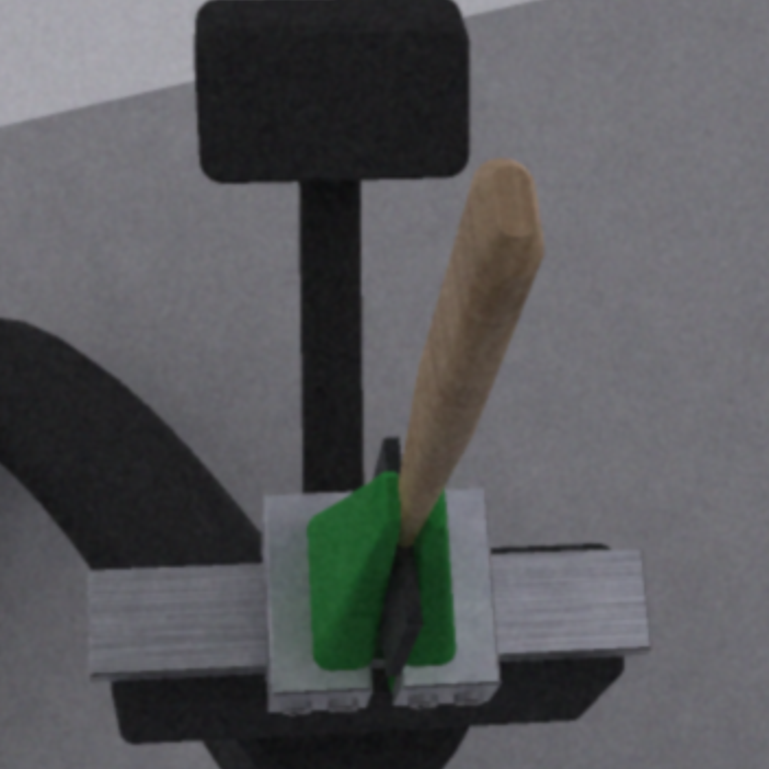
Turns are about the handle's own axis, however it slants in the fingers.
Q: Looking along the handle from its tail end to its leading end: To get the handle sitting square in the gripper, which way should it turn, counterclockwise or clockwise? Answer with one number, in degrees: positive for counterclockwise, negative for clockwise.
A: 4
